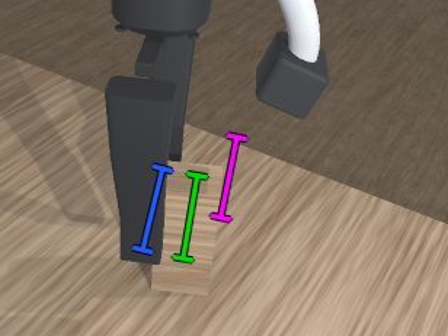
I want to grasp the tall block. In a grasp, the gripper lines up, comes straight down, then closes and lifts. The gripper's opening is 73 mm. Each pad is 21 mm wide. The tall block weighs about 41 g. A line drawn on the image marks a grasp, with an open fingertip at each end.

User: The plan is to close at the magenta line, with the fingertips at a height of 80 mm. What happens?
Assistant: The fingers miss it, and close on air.
